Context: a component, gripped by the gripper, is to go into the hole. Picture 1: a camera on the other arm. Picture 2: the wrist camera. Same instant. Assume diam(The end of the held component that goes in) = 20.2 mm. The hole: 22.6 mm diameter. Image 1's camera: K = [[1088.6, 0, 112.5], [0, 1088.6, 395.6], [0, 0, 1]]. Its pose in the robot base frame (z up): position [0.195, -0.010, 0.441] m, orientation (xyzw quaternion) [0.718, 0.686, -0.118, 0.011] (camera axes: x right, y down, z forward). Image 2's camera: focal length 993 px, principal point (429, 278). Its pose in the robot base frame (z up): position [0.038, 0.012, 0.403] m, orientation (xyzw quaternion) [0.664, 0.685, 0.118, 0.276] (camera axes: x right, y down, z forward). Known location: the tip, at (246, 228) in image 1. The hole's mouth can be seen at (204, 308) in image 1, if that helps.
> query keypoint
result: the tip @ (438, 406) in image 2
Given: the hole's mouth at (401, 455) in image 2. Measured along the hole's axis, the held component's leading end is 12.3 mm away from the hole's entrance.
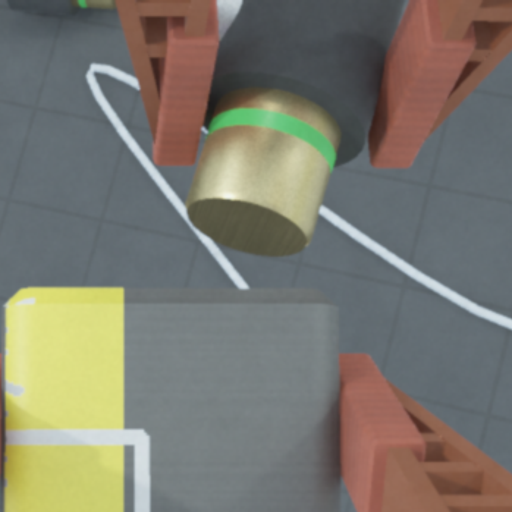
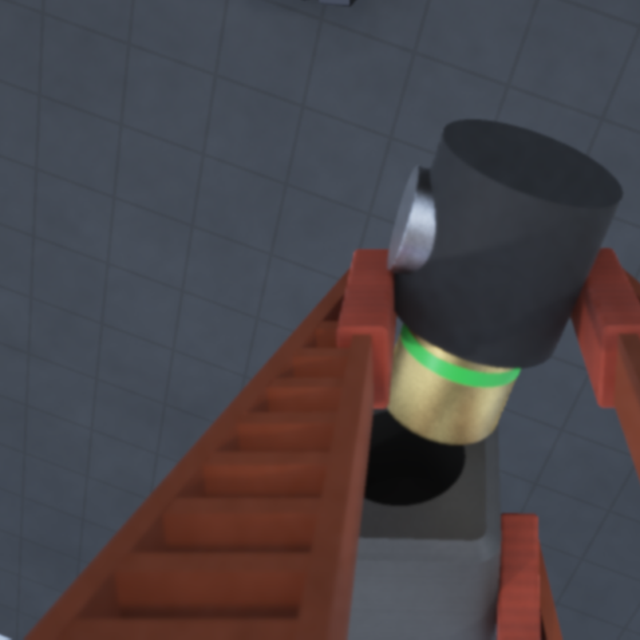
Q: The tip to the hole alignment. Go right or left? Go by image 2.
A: left
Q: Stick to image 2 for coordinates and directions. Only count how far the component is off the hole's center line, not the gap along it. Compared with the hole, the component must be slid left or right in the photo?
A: Left
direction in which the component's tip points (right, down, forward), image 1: [-0.30, 0.93, -0.22]
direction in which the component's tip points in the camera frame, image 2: [-0.30, 0.84, 0.45]
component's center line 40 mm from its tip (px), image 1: (312, 8)
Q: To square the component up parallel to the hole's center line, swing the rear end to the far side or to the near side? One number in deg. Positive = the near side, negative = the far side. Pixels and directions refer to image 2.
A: 8
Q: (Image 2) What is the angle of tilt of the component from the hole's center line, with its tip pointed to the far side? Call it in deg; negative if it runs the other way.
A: -8
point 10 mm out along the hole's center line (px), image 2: (399, 414)
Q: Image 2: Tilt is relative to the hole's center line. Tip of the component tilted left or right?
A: Left
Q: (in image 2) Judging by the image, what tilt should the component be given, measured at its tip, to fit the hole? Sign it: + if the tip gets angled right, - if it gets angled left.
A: 18°
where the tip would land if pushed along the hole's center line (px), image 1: (246, 307)
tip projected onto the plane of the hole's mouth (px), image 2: (438, 457)
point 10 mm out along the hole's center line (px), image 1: (203, 243)
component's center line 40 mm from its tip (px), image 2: (519, 195)
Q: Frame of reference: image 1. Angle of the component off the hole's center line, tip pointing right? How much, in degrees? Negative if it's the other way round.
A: -16
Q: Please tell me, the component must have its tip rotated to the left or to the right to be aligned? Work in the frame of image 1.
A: To the right.
